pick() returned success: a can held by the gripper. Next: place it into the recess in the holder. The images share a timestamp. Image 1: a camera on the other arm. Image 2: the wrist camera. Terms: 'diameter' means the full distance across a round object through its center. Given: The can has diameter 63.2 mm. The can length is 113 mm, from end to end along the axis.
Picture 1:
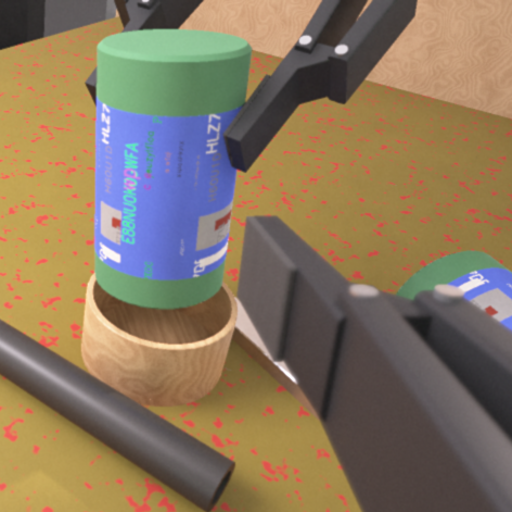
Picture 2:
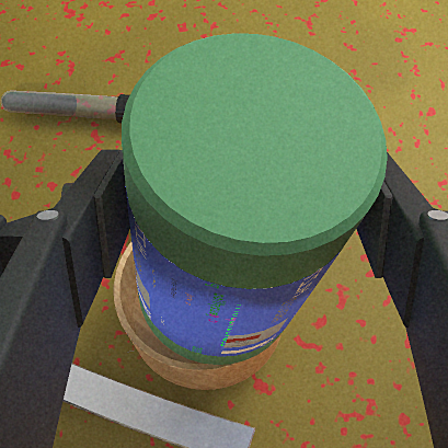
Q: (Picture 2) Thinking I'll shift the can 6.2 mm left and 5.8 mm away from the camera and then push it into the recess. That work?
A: Not yet. Tilt the can's top 7° left and 3° away from the camera, pivoting on its leading end. Then make that move, and guide it straight in.
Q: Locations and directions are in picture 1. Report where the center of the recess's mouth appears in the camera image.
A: (161, 296)
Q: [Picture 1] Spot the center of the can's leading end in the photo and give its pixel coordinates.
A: (157, 276)
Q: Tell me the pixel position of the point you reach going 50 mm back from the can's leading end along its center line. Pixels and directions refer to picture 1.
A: (164, 183)
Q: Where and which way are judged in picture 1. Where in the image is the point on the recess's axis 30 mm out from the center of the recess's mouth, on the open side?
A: (171, 246)
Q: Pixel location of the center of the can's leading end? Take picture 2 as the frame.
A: (216, 289)
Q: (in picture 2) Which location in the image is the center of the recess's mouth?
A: (200, 284)
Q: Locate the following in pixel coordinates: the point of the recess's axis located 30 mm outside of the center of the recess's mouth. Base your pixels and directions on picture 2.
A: (195, 253)
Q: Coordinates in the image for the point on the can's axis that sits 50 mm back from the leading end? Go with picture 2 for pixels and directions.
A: (229, 238)
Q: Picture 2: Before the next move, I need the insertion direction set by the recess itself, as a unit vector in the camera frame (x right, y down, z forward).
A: [0.00, 0.52, 0.85]
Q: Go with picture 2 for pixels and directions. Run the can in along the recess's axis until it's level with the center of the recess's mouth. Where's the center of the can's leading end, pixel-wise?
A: (217, 294)
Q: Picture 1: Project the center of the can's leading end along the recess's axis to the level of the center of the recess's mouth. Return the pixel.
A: (156, 286)
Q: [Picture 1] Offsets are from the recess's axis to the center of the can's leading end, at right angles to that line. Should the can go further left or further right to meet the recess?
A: right
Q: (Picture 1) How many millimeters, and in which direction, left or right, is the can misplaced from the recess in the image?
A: 3.7 mm, left
